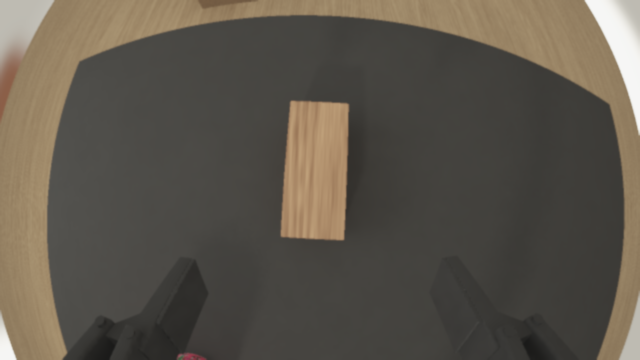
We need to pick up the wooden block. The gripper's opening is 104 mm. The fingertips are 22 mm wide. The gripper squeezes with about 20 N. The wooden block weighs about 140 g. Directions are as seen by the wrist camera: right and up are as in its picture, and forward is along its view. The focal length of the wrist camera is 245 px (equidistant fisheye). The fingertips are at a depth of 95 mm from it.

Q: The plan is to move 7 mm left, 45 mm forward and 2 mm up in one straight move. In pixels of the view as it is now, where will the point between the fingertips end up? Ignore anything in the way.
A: (307, 249)

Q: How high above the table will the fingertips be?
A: 86 mm

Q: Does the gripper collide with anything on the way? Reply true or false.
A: false

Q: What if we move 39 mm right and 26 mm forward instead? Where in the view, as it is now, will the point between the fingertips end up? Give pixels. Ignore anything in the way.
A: (391, 260)

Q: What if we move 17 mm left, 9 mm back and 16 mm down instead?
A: (276, 326)

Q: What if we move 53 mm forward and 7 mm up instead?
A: (319, 238)
